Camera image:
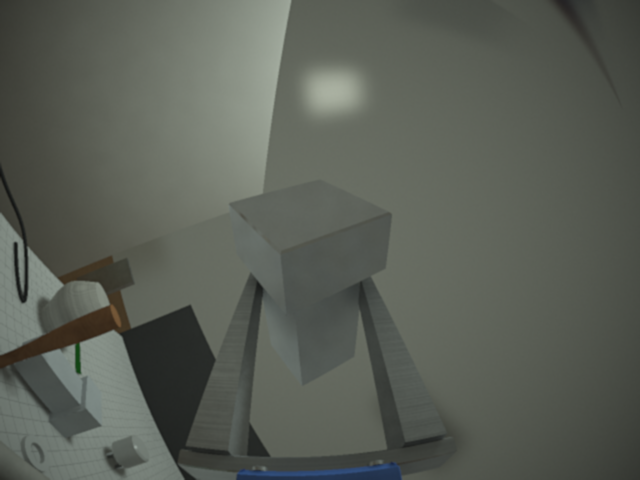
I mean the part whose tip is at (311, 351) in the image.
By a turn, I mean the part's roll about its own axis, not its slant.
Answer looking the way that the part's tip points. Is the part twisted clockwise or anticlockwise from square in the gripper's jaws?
Anticlockwise
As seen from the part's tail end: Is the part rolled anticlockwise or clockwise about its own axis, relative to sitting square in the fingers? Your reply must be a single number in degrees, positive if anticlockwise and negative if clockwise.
31
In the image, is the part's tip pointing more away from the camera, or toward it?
Away
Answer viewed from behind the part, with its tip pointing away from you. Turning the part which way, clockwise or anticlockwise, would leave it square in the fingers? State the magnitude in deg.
Clockwise, 31 degrees
